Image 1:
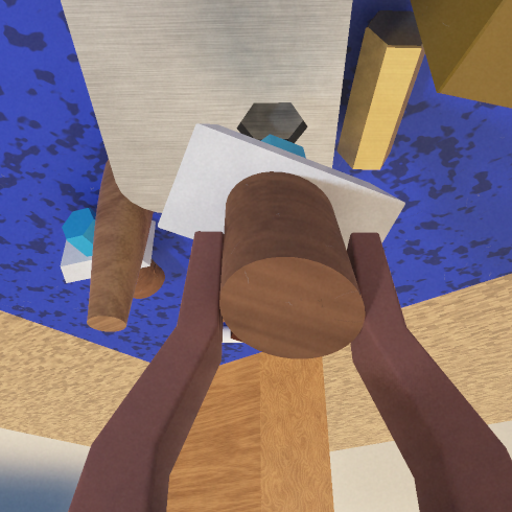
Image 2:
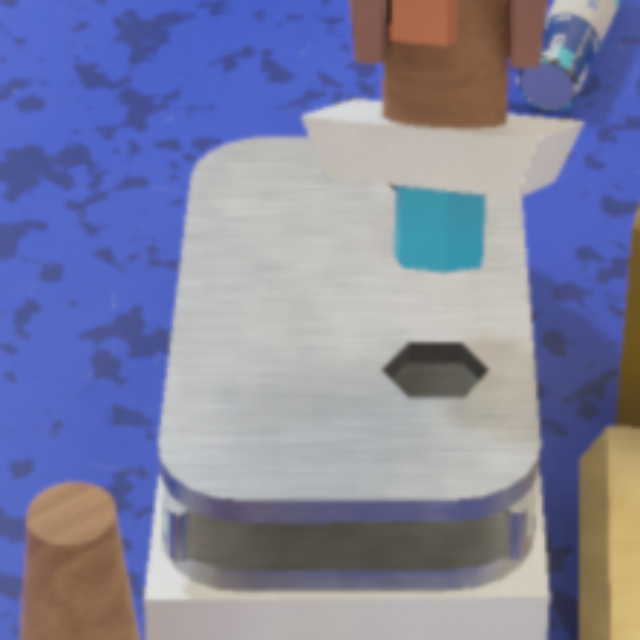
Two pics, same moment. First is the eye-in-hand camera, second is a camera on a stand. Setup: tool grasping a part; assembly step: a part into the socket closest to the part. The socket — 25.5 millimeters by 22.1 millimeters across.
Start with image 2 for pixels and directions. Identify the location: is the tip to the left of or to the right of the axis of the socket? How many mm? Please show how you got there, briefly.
Tip at (437, 263), socket at (435, 369)
Gap along the axis ≈ 25.6 mm
Pushed straight in, it lands at (435, 354)
Its miss has a component of 1.1 px left
Scale that way ≈ 4.27 px/mm
Offset = 1.1 / 4.27 = 0.3 mm
Final answer: 0.3 mm left

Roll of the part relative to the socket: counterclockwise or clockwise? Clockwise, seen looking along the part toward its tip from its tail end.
clockwise

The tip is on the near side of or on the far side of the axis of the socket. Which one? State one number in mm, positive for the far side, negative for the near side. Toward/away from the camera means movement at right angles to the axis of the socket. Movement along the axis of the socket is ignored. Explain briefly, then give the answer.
Image 2: tip at (437, 263), socket at (435, 369)
Image 1: tip at (273, 166), socket at (272, 127)
Let g be the gap along the axis, d the offset away from image 2's camera, and s the offset to the right in image 2
s ≈ -0.3 mm
In image 2 it looks 24.1 mm out along the axis: 0.8 g + 0.59 d = 24.1
In image 1 it looks 12.2 mm out along the axis: 0.65 g - 0.75 d + 0.05 s = 12.2
Solving: g = 25.7 mm, d = 6.0 mm
Final answer: 6.0

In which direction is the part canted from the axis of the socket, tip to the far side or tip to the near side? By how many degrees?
22° to the near side
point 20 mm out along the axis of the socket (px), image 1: (273, 167)
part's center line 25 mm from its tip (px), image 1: (278, 200)
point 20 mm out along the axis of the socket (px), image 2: (437, 298)
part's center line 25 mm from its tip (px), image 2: (442, 156)
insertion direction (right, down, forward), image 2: [-0.06, 0.89, 0.46]
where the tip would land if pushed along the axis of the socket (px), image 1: (272, 114)
